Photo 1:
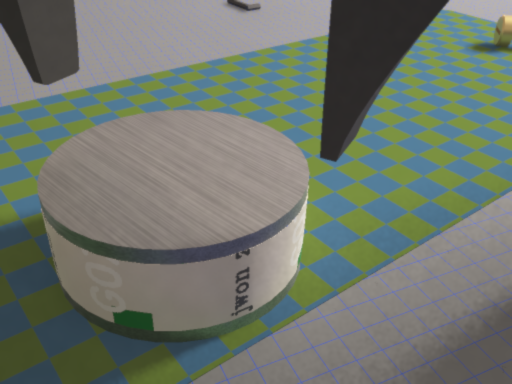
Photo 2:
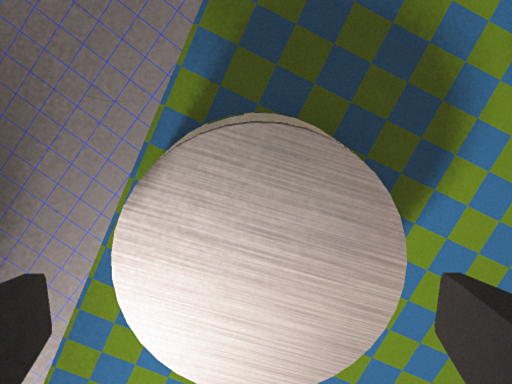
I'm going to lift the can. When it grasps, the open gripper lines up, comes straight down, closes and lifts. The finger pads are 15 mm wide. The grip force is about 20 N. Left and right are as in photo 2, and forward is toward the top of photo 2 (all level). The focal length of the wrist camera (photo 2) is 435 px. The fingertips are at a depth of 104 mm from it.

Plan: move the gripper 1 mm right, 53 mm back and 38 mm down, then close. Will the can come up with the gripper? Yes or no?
No
